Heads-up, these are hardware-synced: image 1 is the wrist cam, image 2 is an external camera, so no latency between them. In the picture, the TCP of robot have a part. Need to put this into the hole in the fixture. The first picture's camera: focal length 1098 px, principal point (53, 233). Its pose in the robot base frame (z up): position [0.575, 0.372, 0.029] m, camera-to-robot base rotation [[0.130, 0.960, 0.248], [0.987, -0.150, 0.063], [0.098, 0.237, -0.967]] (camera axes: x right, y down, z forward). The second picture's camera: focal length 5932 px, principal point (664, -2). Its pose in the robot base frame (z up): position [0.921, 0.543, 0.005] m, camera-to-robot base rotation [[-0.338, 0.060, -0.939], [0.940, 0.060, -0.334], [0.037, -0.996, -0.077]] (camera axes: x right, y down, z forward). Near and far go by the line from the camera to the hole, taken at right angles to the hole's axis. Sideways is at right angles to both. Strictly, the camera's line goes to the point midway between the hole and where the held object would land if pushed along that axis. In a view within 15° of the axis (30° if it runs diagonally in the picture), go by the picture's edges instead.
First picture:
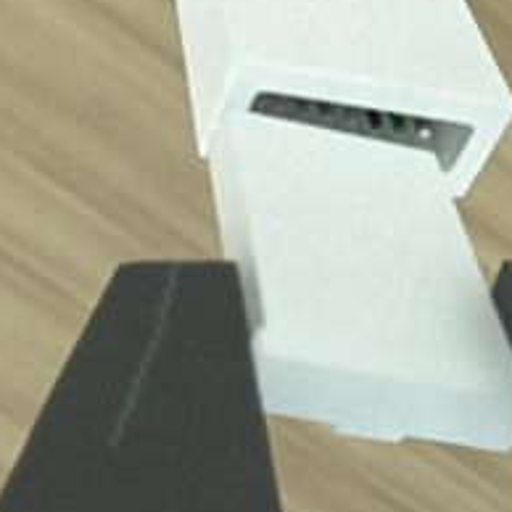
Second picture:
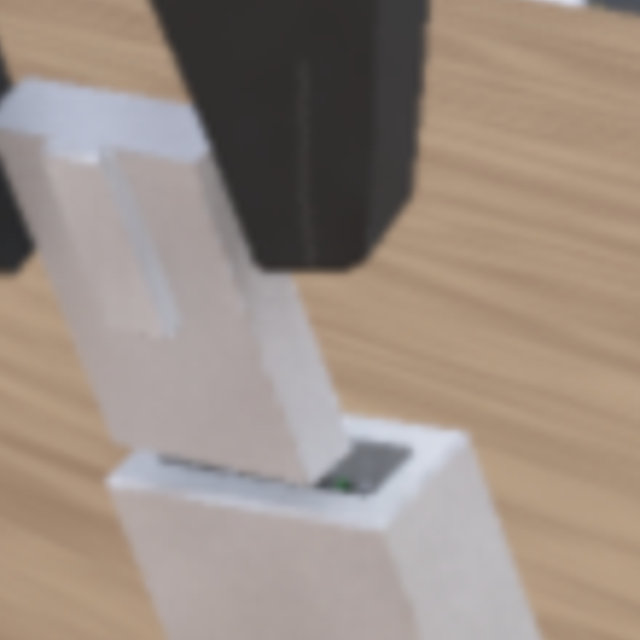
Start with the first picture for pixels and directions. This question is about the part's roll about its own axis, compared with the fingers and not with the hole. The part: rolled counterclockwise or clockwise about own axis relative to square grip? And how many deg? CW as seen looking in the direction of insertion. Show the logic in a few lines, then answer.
Across its leading end, its midline runs from (215, 128) to (422, 173)
Square in the fingers, that would run from (209, 151) to (432, 151)
So it's rolled about 15° clockwise
Answer: Clockwise, 15 deg
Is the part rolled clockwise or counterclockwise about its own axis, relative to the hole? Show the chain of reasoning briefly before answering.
Across its leading end, its midline runs from (215, 128) to (422, 173)
Matched to the hole, that would run from (213, 134) to (425, 167)
So it's rolled about 4° clockwise
Answer: Clockwise
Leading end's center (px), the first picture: (320, 151)
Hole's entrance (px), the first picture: (356, 133)
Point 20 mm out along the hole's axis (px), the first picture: (419, 331)
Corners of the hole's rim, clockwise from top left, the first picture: (256, 88), (478, 125), (449, 175), (235, 141)
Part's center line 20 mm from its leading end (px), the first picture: (376, 353)
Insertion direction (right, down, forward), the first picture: [0.00, -0.69, 0.72]
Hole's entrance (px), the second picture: (283, 454)
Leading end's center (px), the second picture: (233, 447)
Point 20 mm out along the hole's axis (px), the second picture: (181, 183)
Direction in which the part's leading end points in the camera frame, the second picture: [0.27, 0.84, 0.47]
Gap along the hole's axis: 1.2 mm
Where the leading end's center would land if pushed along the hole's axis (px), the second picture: (239, 462)
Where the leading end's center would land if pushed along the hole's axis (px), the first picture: (318, 141)
